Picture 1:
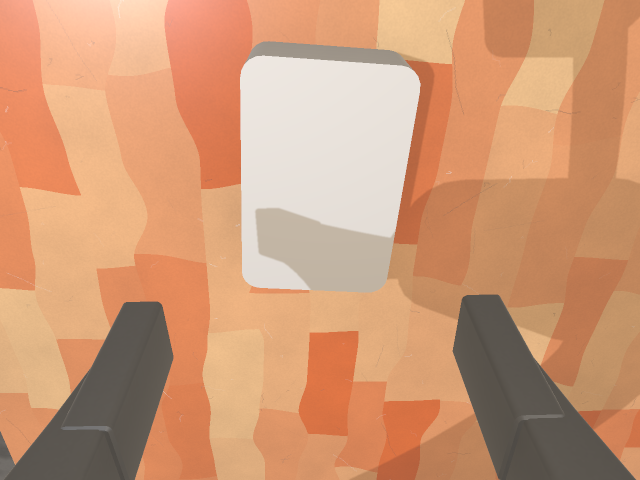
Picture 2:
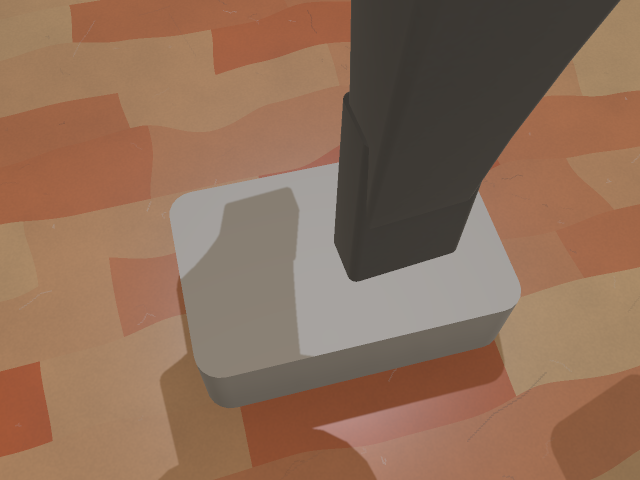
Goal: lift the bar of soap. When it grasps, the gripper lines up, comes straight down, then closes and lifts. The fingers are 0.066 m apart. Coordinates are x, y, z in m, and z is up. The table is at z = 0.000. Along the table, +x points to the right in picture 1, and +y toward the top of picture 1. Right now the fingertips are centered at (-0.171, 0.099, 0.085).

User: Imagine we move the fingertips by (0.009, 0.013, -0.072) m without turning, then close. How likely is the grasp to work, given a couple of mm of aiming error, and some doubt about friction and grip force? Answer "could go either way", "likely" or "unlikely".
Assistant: could go either way
